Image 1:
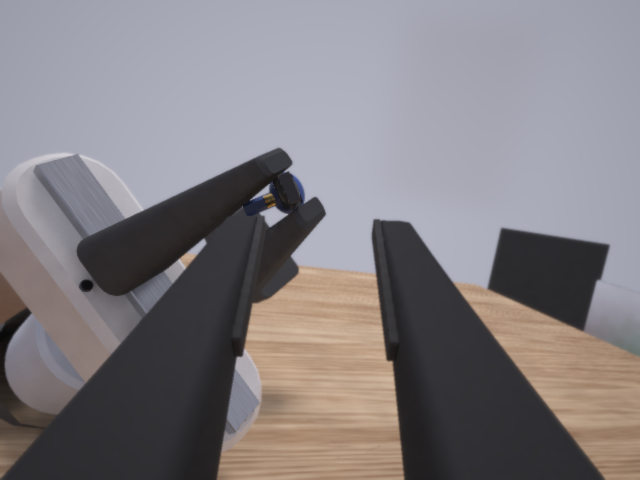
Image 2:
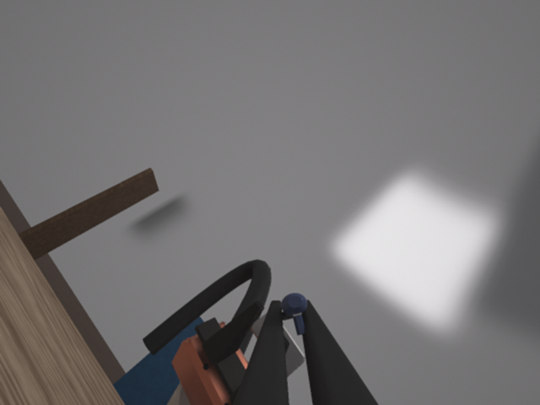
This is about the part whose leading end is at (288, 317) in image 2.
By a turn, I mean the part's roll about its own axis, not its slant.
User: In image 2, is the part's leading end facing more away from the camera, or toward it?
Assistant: Away
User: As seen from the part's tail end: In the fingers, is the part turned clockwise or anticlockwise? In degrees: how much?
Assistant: 12° anticlockwise
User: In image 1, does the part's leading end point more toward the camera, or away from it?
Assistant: Toward
